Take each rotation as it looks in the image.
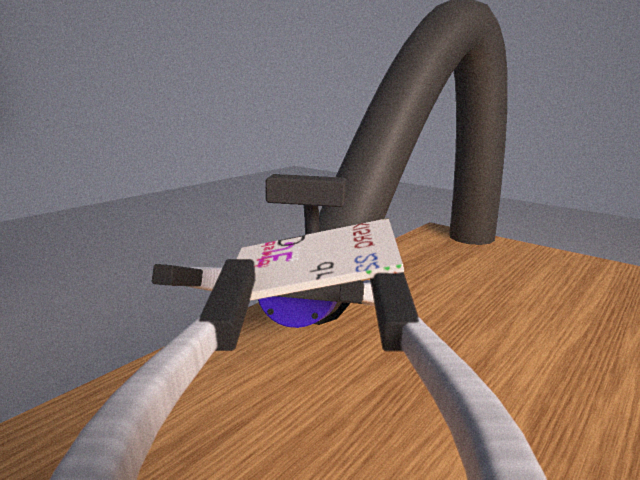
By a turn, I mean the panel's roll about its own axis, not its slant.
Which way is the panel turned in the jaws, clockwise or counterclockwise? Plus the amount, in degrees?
Counterclockwise, 12.7°
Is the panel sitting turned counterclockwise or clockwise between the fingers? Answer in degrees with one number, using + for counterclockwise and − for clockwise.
+12.7
